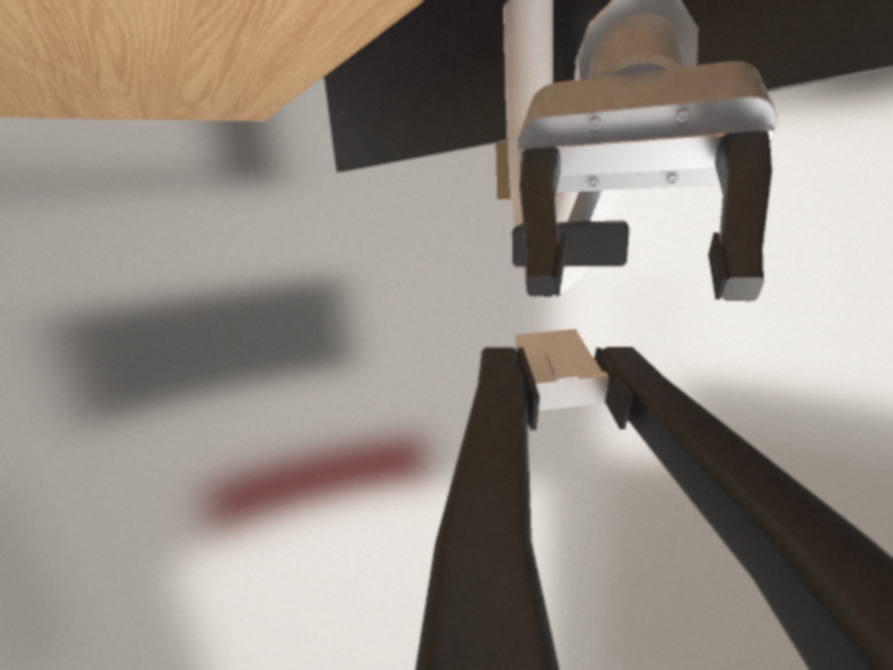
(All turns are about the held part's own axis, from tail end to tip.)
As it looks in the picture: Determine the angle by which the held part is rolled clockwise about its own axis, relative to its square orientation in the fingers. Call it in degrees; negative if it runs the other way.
-7
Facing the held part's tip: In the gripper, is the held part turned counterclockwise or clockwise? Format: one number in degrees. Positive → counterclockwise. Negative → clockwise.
-7
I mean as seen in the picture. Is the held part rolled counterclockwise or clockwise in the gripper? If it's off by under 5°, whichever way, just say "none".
Counterclockwise
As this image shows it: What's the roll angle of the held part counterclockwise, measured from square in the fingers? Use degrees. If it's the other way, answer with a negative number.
7
